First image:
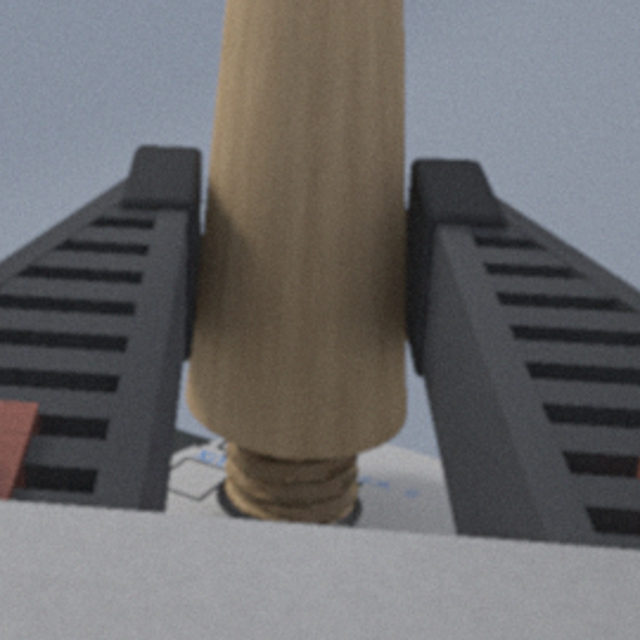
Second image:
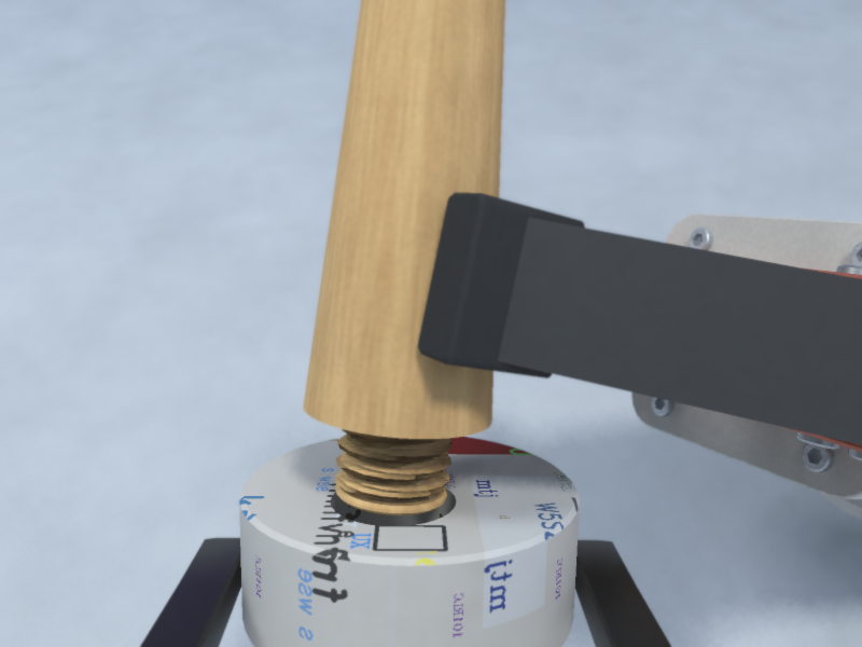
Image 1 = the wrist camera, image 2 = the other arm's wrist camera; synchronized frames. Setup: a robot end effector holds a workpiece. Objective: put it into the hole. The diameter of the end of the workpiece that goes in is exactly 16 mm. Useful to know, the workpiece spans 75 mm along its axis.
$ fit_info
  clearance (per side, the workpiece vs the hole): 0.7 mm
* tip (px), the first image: (290, 492)
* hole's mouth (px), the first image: (288, 499)
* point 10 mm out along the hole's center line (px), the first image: (292, 418)
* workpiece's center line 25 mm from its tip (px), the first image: (299, 295)
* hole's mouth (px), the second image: (393, 499)
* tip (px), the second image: (390, 495)
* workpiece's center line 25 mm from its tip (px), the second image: (406, 316)
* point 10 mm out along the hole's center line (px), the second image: (394, 430)
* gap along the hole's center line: 1 mm
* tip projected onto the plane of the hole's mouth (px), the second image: (390, 499)
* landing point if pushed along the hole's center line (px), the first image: (289, 497)

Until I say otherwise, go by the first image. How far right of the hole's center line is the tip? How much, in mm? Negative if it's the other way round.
0

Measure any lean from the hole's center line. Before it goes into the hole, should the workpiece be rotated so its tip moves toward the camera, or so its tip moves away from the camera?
It should be rotated so its tip moves toward the camera.

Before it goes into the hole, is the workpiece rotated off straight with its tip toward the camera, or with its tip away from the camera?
It's rotated with its tip away from the camera.
